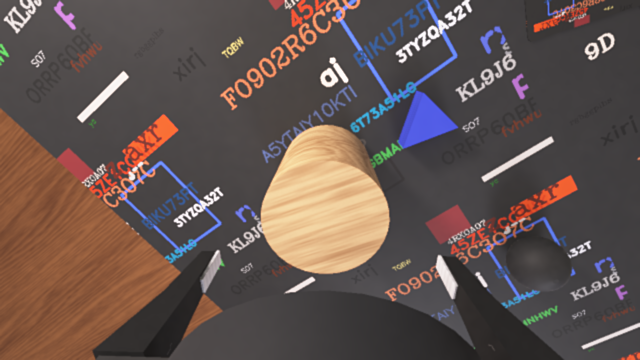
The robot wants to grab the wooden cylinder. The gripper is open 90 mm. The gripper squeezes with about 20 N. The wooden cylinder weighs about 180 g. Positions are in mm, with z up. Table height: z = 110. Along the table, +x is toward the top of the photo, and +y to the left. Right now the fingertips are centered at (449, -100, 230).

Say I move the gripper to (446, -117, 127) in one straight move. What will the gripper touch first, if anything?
The wooden cylinder

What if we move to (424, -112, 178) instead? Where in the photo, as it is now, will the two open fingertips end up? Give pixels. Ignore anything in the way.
(274, 239) and (422, 242)

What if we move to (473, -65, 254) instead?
(81, 238) and (361, 244)
